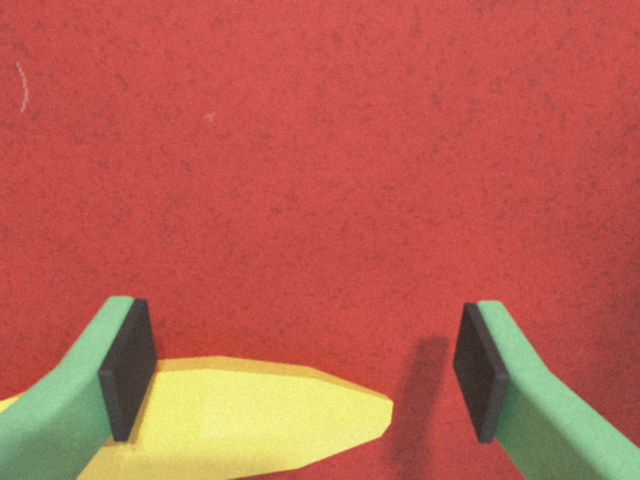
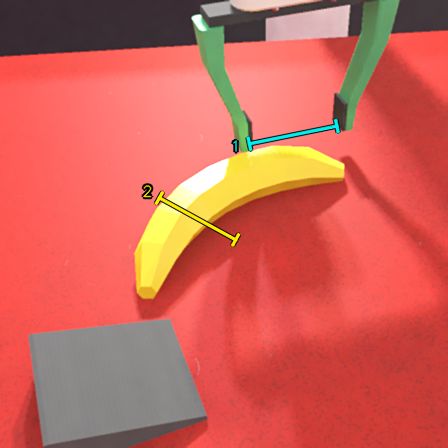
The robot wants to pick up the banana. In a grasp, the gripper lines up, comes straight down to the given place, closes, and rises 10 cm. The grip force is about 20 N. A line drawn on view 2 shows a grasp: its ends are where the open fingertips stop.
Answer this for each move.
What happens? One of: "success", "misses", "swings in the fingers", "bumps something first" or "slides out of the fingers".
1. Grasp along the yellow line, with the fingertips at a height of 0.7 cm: success
